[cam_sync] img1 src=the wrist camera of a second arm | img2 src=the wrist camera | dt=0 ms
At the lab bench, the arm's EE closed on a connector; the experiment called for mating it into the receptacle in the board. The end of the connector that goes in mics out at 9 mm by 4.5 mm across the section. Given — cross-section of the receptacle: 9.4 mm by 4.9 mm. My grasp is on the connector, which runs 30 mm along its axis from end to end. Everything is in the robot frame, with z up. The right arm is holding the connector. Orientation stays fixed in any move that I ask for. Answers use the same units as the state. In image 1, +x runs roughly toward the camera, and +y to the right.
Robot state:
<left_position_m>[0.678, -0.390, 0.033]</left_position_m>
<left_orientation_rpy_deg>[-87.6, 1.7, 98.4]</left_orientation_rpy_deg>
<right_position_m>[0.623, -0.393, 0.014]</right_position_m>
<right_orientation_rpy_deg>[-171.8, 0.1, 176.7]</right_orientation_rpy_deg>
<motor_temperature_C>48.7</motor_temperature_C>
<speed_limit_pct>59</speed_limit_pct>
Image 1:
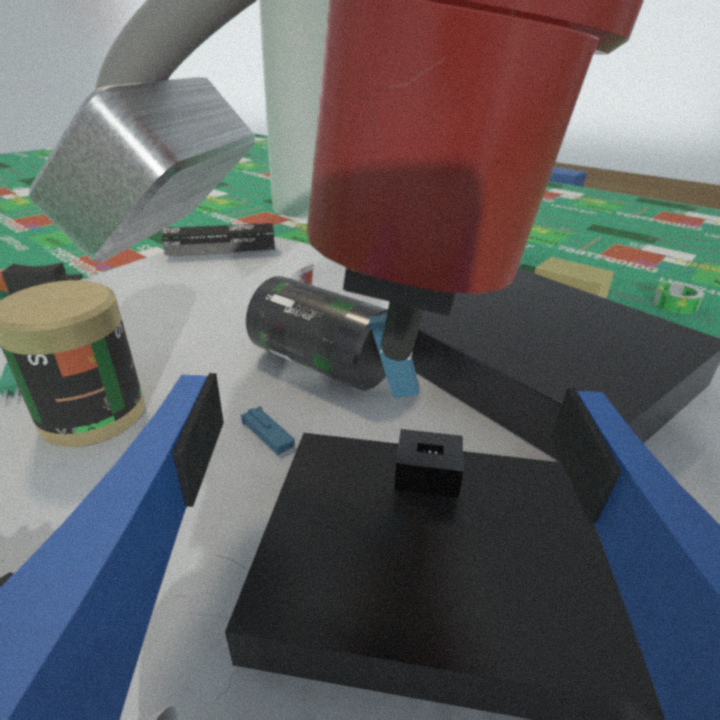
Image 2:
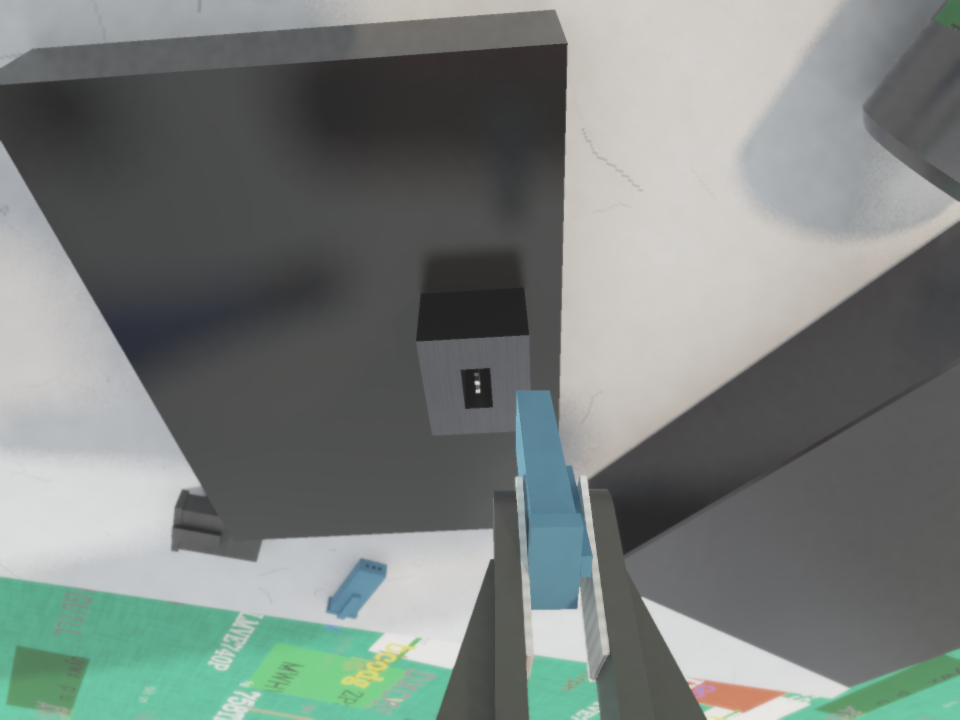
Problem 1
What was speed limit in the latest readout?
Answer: 59%

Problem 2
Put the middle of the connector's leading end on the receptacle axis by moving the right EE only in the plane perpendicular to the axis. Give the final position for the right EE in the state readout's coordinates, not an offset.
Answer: [0.631, -0.383, 0.014]
